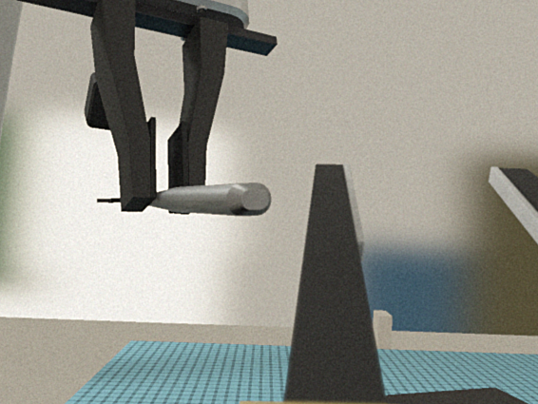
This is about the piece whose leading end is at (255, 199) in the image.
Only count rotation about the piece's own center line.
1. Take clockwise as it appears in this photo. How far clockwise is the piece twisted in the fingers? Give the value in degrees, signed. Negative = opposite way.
-5
